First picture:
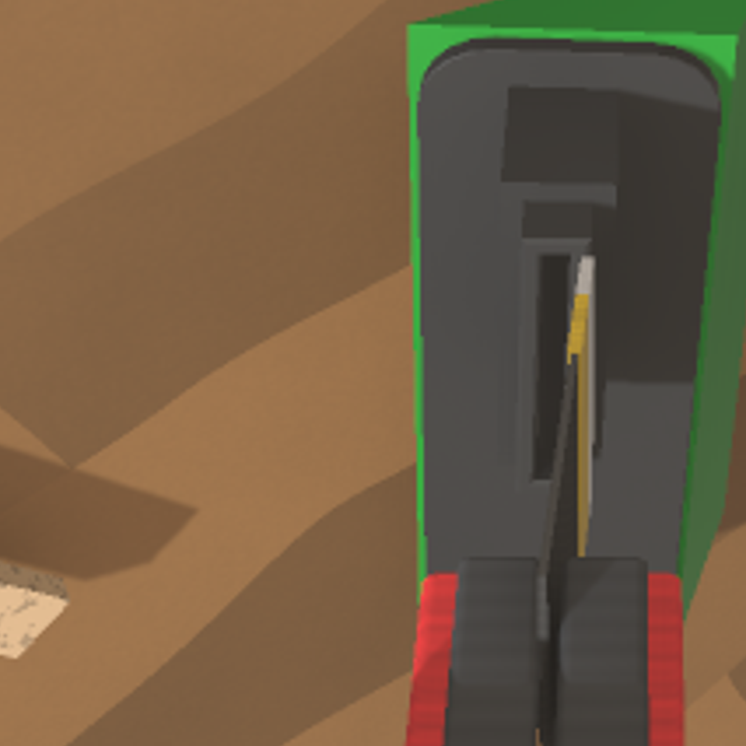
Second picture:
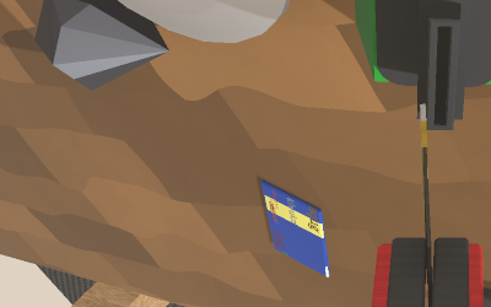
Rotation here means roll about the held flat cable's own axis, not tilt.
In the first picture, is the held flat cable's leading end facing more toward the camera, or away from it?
away

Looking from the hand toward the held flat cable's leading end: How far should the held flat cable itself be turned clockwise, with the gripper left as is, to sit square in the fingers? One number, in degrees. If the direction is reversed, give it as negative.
2

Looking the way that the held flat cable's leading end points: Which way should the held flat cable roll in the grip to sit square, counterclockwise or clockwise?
clockwise

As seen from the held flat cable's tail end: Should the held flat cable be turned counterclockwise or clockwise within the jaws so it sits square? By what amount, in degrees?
clockwise, 2 degrees
